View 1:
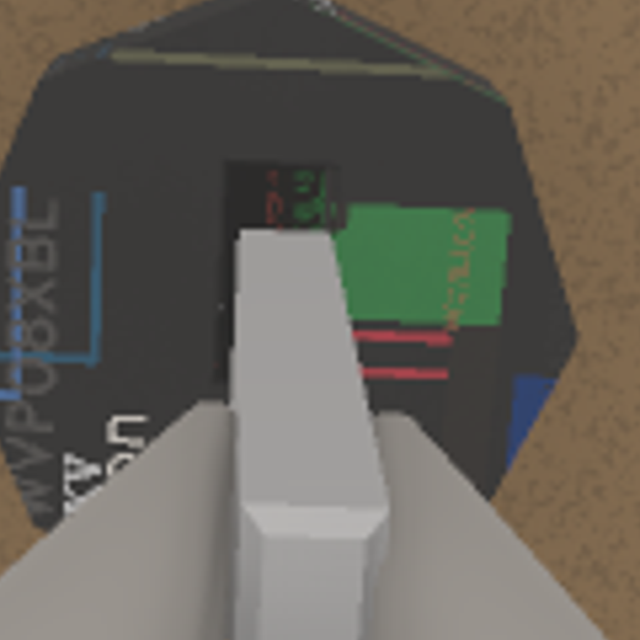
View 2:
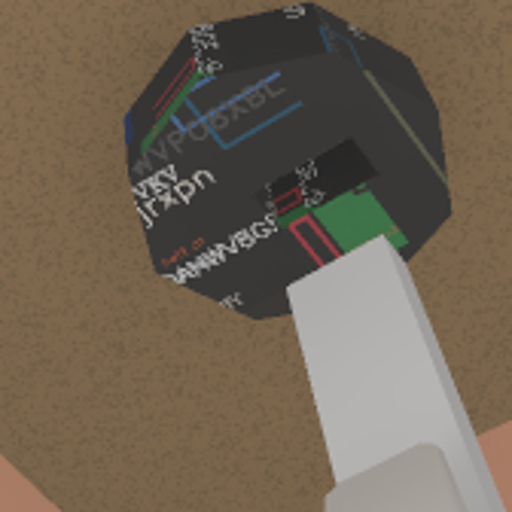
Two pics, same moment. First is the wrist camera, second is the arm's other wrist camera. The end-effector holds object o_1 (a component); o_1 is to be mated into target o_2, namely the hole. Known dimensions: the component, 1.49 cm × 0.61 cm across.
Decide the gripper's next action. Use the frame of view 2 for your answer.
It's lined up and straight, so push it straight in.
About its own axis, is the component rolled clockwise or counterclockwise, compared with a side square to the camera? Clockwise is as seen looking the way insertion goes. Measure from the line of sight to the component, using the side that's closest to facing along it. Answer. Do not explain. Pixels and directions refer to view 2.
counterclockwise
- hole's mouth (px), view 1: [274, 277]
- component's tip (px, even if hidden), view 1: [278, 337]
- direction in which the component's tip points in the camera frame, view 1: [0.00, -0.39, 0.92]
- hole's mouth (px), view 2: [315, 185]
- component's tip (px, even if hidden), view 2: [344, 270]
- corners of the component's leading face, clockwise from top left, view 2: [294, 283], [378, 237], [393, 257], [310, 302]
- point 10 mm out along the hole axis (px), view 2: [329, 228]
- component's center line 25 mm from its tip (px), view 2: [393, 419]
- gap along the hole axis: 18.6 mm
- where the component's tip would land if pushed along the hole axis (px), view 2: [316, 185]
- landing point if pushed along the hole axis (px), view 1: [274, 276]
